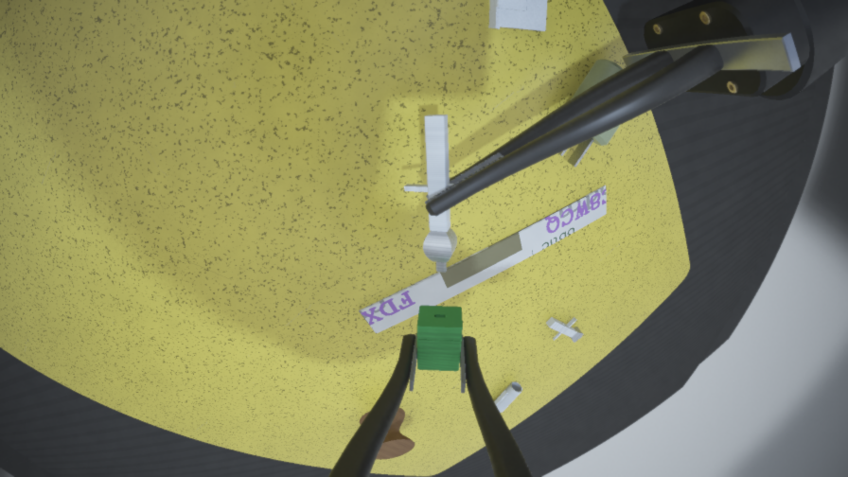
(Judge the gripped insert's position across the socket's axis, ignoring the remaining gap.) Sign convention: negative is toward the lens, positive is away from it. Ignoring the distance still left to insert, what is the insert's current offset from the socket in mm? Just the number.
7
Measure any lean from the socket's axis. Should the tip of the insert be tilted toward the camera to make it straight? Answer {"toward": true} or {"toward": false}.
{"toward": true}
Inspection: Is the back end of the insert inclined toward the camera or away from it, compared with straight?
The back end is inclined 3° toward the camera.
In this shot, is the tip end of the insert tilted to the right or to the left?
It's tilted to the right.
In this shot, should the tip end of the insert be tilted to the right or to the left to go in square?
It should be tilted to the left.
